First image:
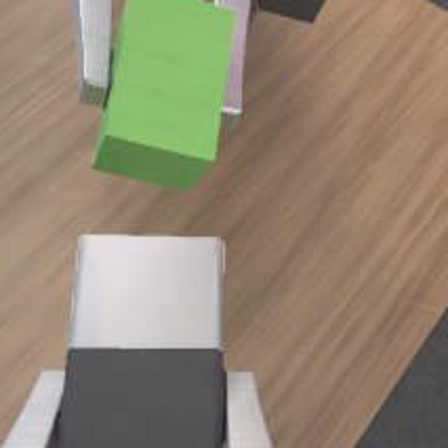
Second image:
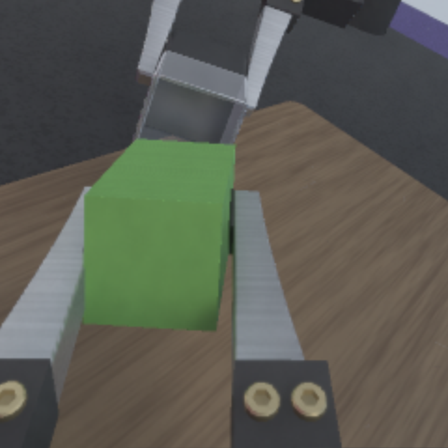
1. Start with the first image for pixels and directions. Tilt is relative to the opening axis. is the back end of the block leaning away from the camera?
no

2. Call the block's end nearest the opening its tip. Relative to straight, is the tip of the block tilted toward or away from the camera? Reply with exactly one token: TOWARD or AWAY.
AWAY

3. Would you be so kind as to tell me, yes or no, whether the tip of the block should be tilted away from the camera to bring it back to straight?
No

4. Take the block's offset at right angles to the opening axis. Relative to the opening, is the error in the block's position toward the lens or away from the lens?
Away from the lens

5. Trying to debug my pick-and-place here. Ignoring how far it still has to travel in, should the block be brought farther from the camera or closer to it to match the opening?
Closer

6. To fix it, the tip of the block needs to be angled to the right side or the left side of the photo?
It needs to be angled to the right side.

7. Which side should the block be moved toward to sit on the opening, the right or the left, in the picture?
right
